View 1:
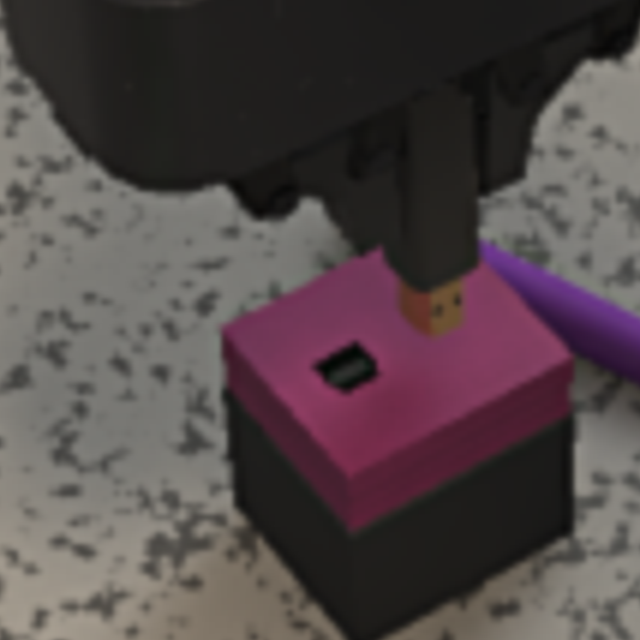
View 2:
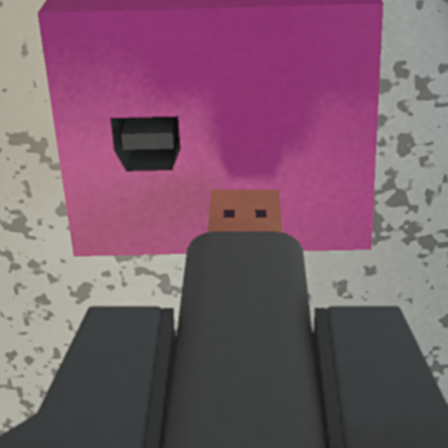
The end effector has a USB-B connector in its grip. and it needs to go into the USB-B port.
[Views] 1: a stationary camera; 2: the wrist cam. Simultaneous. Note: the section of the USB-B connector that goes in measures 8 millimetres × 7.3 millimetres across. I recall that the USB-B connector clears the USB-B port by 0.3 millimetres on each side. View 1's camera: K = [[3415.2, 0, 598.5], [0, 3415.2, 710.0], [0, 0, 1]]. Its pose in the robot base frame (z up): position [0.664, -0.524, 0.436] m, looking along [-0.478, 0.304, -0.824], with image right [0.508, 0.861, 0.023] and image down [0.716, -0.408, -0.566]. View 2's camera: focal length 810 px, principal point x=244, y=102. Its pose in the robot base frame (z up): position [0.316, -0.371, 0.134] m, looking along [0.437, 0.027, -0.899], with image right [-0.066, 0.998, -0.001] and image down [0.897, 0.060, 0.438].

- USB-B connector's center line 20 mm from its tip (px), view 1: x=429, y=220
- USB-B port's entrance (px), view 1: x=348, y=369
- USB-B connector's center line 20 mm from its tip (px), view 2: x=244, y=323
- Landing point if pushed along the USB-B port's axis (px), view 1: x=436, y=355
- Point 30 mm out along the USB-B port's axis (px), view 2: x=111, y=301
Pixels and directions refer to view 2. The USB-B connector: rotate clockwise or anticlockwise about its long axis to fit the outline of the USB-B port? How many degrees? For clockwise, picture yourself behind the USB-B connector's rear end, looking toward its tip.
1.7° anticlockwise
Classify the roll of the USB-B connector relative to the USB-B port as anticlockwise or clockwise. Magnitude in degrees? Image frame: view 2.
1.7° clockwise
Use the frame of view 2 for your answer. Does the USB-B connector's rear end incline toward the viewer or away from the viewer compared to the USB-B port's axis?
Toward
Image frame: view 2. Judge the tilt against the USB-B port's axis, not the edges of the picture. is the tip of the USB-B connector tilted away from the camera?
yes
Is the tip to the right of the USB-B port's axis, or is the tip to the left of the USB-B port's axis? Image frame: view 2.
Right
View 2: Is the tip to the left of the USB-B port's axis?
No
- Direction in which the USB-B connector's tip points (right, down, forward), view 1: [0.00, 0.60, 0.80]
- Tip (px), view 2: x=245, y=215
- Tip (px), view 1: x=435, y=317
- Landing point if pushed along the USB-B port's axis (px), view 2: x=245, y=177
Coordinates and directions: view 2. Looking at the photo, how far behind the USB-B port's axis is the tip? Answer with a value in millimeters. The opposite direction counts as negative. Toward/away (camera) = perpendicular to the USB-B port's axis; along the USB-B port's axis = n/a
3.4
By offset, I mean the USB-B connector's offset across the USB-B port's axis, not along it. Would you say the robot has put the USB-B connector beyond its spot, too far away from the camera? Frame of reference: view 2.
Yes
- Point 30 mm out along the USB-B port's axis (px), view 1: x=340, y=231
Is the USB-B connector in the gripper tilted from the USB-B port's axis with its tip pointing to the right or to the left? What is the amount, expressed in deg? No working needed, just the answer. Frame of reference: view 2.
0.4° right
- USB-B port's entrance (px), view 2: x=146, y=144
